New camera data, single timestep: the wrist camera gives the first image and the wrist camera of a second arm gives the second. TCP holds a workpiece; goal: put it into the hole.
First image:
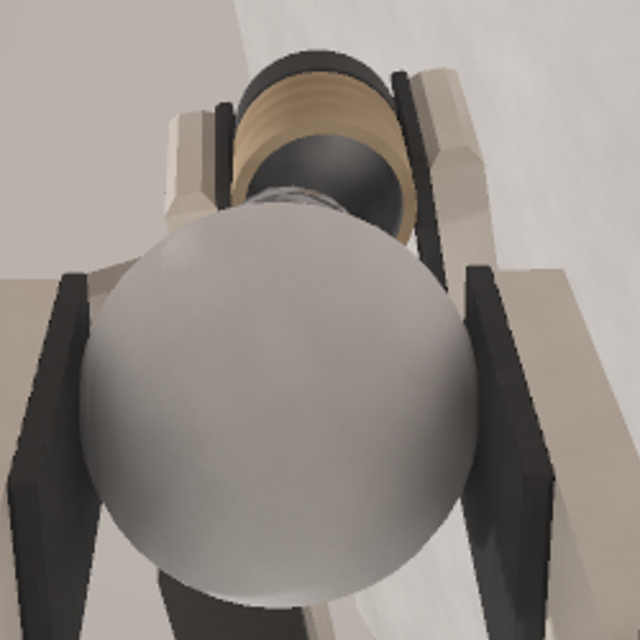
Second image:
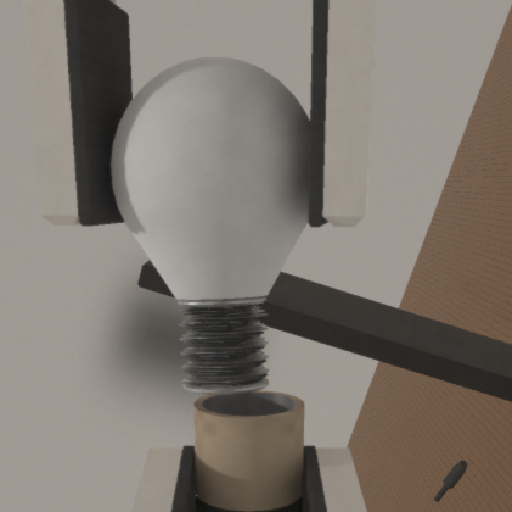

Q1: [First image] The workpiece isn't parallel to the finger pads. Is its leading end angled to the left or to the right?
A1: right
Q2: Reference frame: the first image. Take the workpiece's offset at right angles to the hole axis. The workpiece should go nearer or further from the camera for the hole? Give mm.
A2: Nearer, 2.8 mm.
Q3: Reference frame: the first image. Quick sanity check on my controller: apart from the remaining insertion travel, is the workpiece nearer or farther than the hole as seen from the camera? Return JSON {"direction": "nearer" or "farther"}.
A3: {"direction": "farther"}
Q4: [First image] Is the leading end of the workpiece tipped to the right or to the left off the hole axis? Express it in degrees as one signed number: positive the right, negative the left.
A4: 3
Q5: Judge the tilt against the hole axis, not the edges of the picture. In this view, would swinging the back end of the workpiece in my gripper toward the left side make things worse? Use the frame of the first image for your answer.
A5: Yes
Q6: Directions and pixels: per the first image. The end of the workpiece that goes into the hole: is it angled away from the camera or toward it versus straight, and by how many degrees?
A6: Away from the camera, 4°
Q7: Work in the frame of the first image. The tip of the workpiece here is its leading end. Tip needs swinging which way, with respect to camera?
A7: Toward the camera.
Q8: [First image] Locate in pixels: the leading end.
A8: (292, 251)
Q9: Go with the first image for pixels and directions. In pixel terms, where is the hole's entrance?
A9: (324, 209)
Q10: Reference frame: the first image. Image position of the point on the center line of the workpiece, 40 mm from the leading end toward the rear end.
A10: (274, 453)
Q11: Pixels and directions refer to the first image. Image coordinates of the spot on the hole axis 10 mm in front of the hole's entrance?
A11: (328, 252)
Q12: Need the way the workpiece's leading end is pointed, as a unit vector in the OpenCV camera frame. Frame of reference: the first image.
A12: [0.05, -0.35, 0.94]
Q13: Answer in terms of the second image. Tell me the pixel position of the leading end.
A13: (226, 387)
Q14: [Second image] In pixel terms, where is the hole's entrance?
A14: (249, 403)
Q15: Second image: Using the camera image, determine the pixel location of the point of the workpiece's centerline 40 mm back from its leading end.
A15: (213, 114)
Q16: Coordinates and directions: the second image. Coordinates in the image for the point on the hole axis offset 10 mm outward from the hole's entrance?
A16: (249, 341)
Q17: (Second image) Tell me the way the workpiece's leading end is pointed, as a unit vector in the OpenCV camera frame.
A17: [0.04, 0.97, 0.23]
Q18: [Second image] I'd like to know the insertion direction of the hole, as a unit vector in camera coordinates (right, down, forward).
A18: [0.00, 0.96, 0.30]
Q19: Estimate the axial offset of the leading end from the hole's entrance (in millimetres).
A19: 3.2 mm
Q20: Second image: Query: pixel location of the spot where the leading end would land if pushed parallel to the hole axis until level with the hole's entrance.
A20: (226, 407)
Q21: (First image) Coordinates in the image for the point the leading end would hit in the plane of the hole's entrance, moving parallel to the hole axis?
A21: (291, 237)
